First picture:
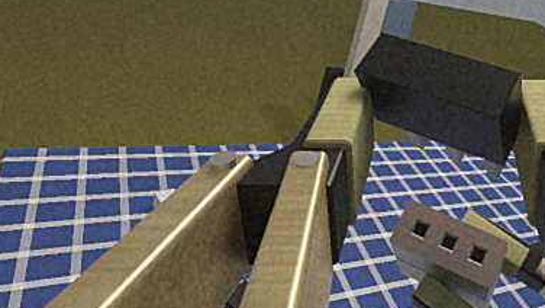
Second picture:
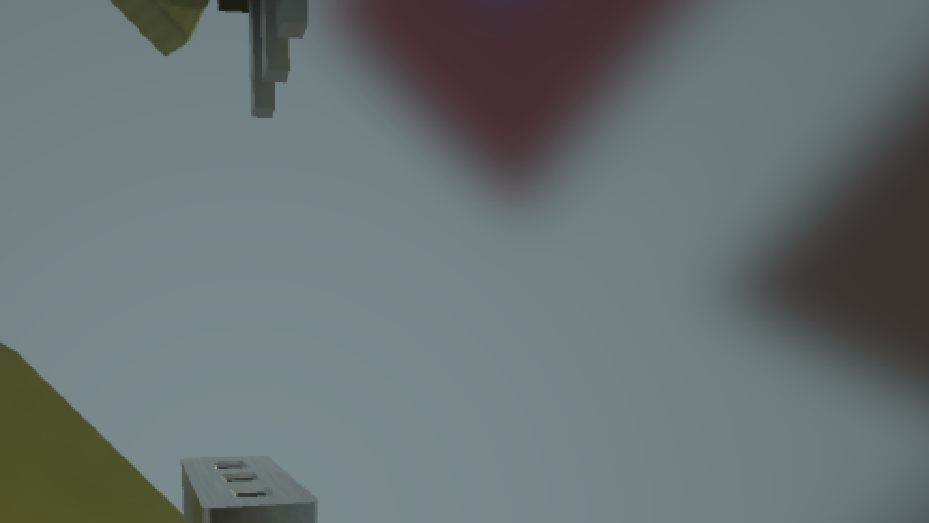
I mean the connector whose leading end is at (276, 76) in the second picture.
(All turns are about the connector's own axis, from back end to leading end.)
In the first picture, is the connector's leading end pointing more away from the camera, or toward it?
Away
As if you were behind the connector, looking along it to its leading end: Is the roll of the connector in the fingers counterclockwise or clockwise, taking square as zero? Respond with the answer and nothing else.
Clockwise
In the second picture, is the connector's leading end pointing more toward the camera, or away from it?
Toward
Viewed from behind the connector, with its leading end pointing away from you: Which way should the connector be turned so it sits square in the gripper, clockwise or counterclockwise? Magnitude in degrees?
Counterclockwise, 26°
